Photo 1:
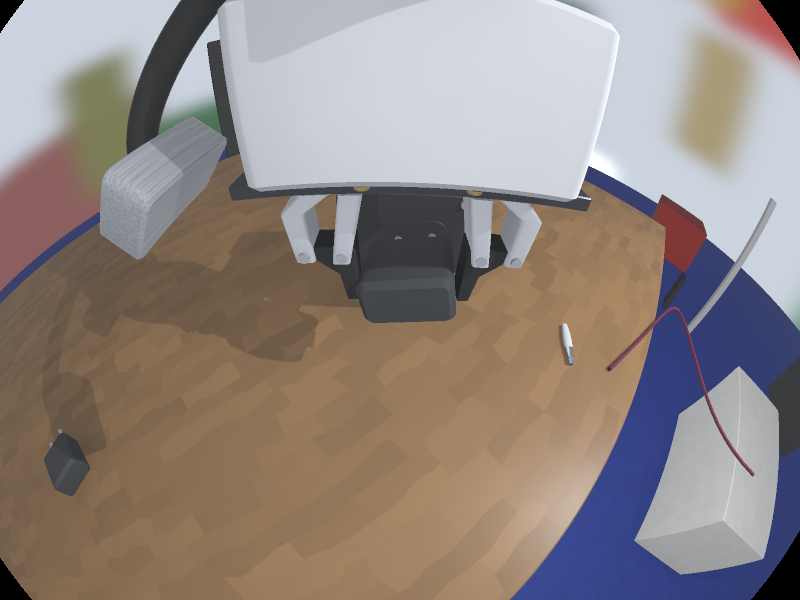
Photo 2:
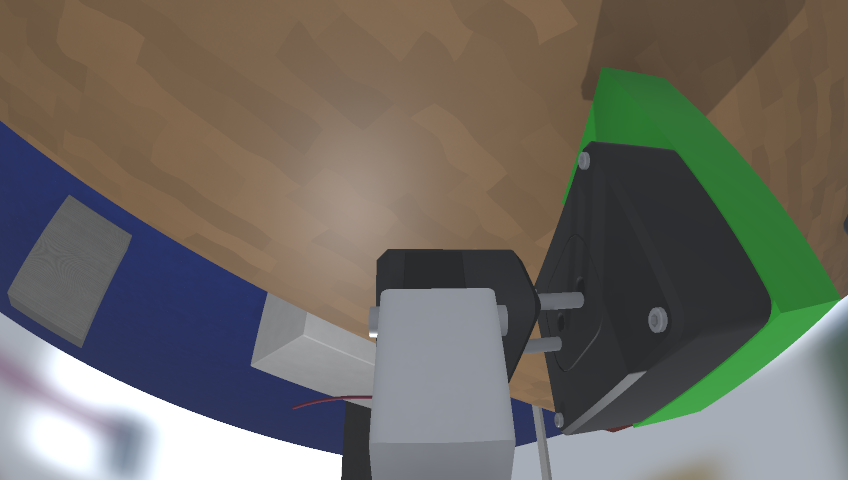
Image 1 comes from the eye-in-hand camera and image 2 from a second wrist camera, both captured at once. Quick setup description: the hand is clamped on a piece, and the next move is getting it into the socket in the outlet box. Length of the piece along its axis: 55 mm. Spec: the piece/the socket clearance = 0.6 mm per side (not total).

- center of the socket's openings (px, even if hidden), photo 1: (413, 244)
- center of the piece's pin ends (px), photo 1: (415, 237)
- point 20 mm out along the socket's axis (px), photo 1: (414, 266)
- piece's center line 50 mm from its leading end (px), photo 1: (407, 297)
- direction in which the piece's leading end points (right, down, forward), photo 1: [0.13, -0.66, 0.74]
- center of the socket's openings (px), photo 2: (569, 306)
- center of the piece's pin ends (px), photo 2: (570, 322)
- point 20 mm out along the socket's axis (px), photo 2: (506, 309)
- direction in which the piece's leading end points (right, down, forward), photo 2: [0.99, 0.01, 0.14]
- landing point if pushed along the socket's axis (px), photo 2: (573, 322)
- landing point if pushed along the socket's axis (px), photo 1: (415, 236)
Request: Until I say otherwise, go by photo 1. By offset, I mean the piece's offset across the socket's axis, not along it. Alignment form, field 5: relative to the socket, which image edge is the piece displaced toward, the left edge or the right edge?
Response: Right edge
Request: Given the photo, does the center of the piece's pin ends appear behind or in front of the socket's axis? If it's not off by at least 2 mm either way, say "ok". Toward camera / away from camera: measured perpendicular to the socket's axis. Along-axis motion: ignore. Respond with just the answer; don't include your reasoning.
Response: in front
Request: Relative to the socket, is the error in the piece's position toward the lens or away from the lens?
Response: Toward the lens
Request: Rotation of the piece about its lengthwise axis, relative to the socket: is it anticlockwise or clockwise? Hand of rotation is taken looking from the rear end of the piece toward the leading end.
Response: anticlockwise
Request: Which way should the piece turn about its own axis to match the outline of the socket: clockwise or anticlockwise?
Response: clockwise
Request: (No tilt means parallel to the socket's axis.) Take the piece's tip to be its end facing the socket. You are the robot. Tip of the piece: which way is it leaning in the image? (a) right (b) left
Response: a
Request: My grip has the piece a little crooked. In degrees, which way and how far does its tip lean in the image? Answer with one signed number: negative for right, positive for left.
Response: -5°
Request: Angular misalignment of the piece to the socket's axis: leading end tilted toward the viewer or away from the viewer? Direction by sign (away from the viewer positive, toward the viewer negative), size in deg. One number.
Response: +4
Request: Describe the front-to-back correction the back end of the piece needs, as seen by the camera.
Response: Leaning away from the camera
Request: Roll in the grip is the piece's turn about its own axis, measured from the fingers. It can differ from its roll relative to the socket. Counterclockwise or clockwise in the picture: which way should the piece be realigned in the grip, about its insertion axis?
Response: clockwise
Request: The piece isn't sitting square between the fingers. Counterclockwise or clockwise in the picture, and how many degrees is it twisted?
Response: Counterclockwise, 11°
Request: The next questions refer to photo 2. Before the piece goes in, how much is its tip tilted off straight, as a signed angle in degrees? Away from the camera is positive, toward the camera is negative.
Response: +7°
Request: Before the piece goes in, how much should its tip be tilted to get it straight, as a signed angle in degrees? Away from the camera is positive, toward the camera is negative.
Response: -7°
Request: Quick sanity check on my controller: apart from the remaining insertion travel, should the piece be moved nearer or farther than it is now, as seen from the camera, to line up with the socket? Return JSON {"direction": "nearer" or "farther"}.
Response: {"direction": "farther"}
